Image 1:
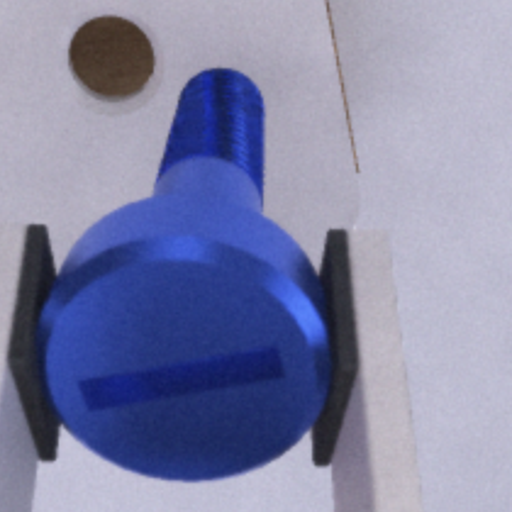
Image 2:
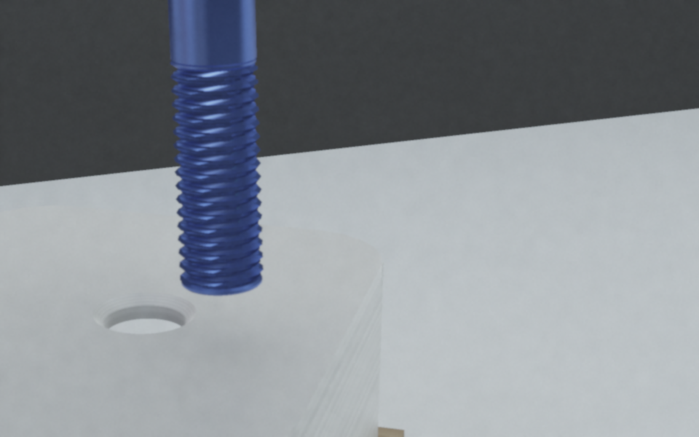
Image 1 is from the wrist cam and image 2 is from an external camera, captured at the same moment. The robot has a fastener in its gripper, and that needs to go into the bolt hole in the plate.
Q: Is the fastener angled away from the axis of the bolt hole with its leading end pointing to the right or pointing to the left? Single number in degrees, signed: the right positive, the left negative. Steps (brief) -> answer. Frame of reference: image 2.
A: Leading end at [222, 283]
50 mm back along its center line: [212, 18]
If it were straight, that would be at [220, 22]
The difference has a component of 7.9 px to the left
At about 5.64 px/mm, that's 7.9 / 5.64 = 1.4 mm
Its back end leans asin(1.4 / 50) = 2° that way, so its leading end points to the right
So: 2
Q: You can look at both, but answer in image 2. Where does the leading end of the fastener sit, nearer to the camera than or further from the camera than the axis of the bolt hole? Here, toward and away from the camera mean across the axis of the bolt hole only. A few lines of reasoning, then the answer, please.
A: Image 2: leading end at [222, 283], bolt hole at [144, 312]
Image 1: leading end at [221, 110], bolt hole at [110, 63]
Let g be the gap along the axis, d the offset away from image 2's camera, and s the offset to the right in image 2
s ≈ 15.0 mm
In image 2 it looks 5.1 mm out along the axis: 0.92 g + 0.4 d - 0.01 s = 5.1
In image 1 it looks 21.0 mm across the axis (right is positive): -0.79 d + 0.61 s = 21.0
Solving: g = 12.2 mm, d = -15.0 mm
So: Nearer
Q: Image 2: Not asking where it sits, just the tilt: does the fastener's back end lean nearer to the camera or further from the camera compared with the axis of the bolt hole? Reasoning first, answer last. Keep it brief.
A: Leading end at [222, 283]
50 mm back along its center line: [212, 18]
If it were straight, that would be at [220, 22]
The difference has a component of 4.0 px further from the camera
At about 1.26 px/mm, that's 4.0 / 1.26 = 3.2 mm
Its back end leans asin(3.2 / 50) = 4° that way, so its leading end points nearer to the camera
So: Further
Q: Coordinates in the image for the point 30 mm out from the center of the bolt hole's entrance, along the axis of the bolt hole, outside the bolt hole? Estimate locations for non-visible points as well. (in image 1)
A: [92, 123]
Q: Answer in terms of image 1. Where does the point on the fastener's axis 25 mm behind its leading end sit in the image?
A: [213, 162]
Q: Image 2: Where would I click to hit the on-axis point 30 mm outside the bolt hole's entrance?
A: [141, 169]
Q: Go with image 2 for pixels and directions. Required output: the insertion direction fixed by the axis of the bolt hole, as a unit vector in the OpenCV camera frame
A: [-0.02, 0.94, 0.34]
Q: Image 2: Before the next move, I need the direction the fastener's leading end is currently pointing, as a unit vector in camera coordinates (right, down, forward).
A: [0.01, 0.96, 0.29]
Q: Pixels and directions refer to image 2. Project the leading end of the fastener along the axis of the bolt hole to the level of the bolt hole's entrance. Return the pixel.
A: [222, 342]
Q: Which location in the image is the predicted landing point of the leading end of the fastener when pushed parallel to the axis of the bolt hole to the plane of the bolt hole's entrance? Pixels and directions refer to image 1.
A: [220, 86]
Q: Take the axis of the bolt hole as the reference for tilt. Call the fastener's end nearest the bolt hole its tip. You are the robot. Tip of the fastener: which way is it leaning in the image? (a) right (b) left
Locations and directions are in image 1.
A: a
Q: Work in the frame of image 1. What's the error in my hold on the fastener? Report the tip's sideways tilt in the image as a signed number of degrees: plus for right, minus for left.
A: 4°
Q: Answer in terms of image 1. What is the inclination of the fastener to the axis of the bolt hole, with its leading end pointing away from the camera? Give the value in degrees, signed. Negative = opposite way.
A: 2
